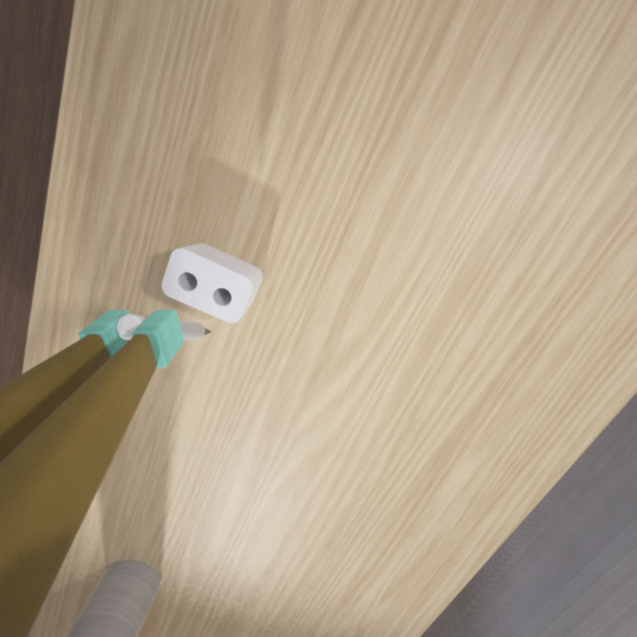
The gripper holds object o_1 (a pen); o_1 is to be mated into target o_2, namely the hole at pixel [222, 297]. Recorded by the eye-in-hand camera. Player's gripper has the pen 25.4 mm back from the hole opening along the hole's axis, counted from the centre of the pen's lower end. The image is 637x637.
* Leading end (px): [210, 331]
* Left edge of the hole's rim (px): [212, 297]
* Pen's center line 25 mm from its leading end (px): [194, 330]
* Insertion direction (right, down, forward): [0.00, -0.32, 0.95]
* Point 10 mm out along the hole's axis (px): [217, 300]
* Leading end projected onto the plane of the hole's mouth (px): [222, 319]
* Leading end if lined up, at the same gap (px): [209, 307]
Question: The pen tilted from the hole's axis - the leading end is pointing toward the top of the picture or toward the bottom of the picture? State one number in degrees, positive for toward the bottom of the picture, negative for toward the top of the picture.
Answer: 23
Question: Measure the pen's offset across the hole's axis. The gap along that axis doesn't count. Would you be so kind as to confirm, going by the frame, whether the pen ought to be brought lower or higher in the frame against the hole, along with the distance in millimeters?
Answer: Higher, 17.4 mm
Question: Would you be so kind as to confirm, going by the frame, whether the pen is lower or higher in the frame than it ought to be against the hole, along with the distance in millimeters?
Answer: Lower, 17.4 mm
